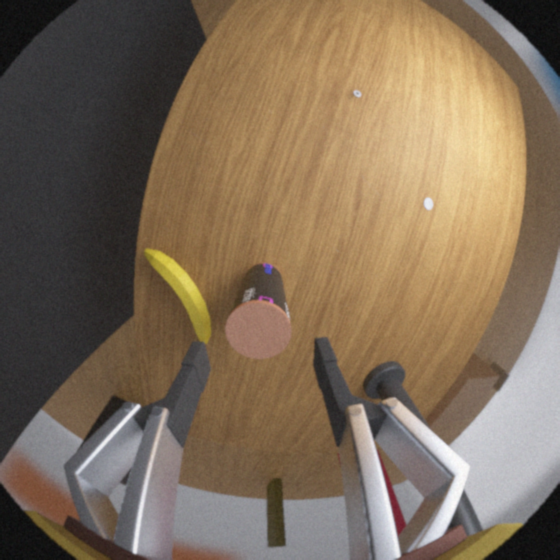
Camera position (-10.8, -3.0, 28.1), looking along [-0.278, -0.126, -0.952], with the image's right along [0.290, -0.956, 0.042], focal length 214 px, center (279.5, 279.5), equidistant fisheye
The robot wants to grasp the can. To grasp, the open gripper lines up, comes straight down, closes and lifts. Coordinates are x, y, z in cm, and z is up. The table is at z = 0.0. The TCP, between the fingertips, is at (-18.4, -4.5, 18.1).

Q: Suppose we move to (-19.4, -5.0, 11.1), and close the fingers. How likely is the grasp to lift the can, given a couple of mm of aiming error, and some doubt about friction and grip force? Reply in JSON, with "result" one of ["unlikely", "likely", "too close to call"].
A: {"result": "too close to call"}

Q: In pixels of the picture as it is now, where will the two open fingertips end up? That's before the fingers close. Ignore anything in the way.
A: (231, 318) and (300, 315)
